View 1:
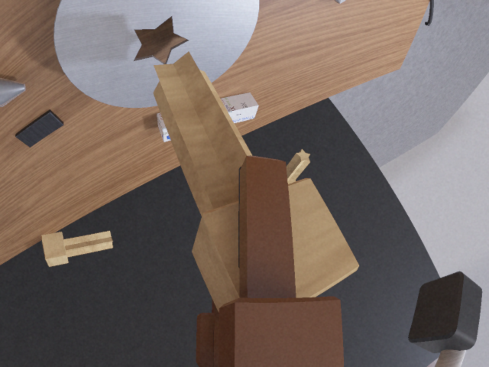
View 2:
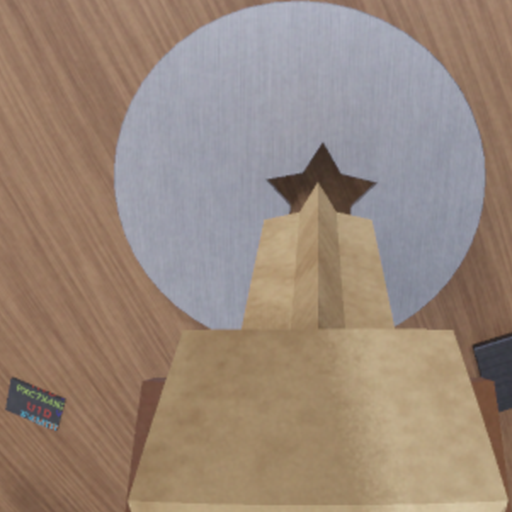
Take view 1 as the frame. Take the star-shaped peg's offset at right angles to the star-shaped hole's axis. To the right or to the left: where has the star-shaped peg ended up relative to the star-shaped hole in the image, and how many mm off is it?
To the right, 1 mm

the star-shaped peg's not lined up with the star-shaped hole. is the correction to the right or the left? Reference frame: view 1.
to the left

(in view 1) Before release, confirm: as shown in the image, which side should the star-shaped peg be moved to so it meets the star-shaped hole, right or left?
Left
